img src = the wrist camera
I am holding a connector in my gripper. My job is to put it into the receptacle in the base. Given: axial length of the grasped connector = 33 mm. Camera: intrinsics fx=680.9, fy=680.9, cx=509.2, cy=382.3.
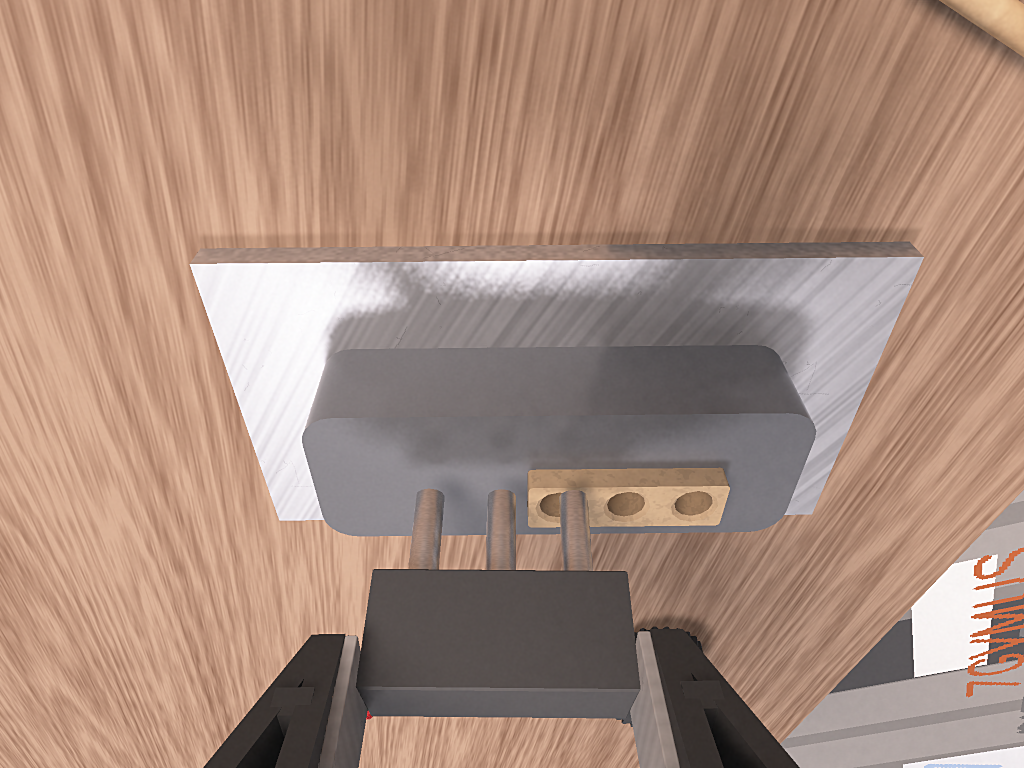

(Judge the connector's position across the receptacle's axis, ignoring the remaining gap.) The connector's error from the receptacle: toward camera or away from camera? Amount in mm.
Toward camera, 8.5 mm.

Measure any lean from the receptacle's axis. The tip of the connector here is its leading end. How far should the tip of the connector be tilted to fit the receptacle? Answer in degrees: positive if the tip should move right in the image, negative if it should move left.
-2°

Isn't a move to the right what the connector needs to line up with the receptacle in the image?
Yes

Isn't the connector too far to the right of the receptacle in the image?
No

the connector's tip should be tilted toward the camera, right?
no

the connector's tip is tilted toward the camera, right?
yes

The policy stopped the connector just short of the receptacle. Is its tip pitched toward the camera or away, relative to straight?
Its tip is pitched toward the camera.
